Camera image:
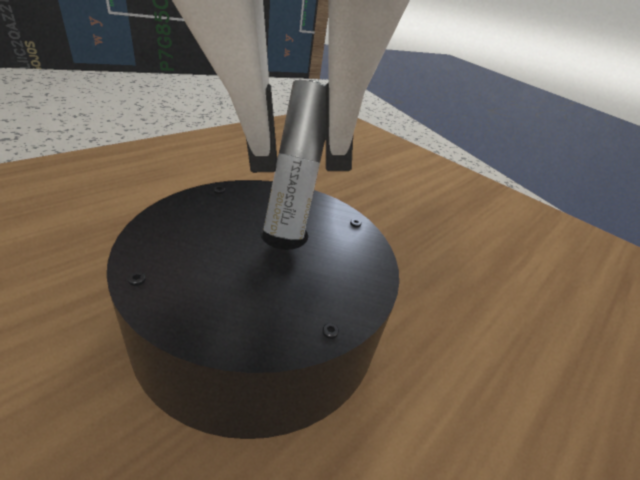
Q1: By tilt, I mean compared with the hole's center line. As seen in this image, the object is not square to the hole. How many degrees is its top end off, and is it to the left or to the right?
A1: 5.6 degrees, to the right
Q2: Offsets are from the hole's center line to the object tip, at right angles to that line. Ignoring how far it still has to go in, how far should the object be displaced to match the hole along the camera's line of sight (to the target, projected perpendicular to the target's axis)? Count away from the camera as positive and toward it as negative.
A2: +8.3 mm
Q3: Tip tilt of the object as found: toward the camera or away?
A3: As found, the tip is tilted 25.6° toward the camera.
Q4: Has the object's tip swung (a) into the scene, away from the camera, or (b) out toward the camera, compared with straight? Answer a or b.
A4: b
